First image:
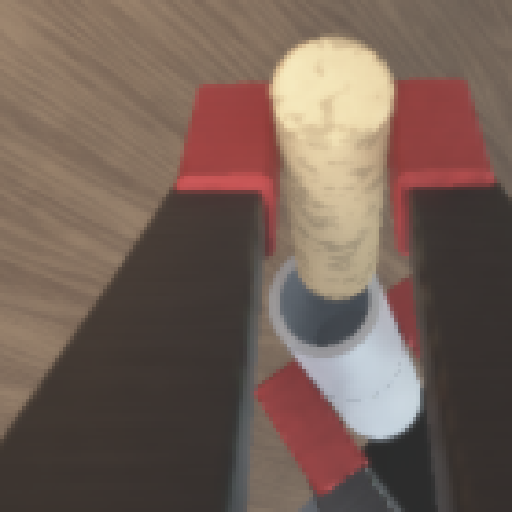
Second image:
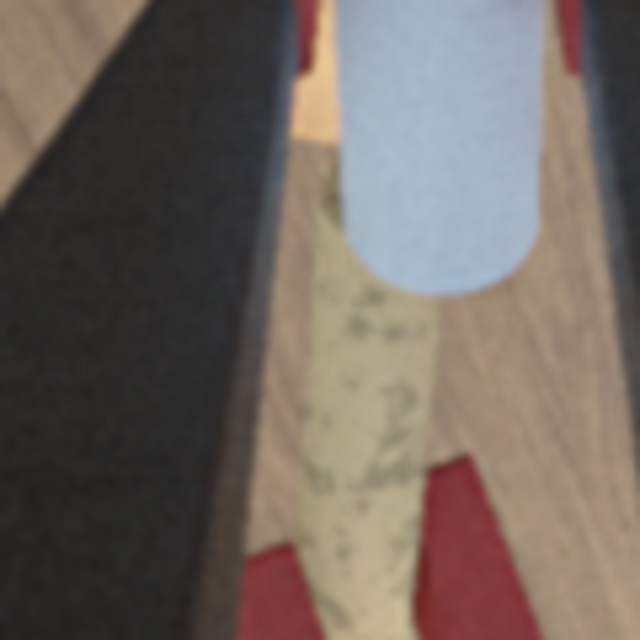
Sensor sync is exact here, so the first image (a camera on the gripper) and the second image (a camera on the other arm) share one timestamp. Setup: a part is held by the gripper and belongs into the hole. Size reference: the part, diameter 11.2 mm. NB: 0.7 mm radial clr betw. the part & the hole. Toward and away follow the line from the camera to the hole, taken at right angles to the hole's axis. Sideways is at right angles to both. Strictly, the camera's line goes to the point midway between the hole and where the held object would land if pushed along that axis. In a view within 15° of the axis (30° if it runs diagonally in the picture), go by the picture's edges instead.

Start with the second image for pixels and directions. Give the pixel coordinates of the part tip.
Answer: [386, 191]
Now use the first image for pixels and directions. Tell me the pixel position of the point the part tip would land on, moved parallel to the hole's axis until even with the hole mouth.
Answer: [337, 262]
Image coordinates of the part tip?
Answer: [336, 260]
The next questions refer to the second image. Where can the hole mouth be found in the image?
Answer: [440, 214]
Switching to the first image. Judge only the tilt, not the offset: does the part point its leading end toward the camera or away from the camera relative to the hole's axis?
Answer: away
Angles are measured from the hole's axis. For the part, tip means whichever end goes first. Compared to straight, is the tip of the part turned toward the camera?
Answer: No
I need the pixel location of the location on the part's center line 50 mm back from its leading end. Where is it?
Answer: [333, 122]
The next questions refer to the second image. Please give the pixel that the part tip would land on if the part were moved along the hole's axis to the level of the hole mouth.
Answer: [386, 183]
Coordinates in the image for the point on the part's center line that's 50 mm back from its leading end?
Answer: [349, 621]
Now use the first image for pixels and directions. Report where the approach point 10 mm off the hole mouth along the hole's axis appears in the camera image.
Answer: [312, 278]
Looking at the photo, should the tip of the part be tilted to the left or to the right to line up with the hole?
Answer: To the right.
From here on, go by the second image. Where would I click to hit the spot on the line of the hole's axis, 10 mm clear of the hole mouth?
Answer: [442, 301]
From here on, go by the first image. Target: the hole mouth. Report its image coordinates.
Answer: [324, 300]
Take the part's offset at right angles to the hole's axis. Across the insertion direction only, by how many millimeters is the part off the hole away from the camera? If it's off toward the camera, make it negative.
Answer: +3.9 mm
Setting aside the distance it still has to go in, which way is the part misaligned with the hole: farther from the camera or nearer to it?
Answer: Farther
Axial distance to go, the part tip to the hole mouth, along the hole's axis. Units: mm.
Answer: 0.9 mm
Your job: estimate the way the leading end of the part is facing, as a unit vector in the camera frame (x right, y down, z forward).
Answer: [0.03, 0.48, 0.88]
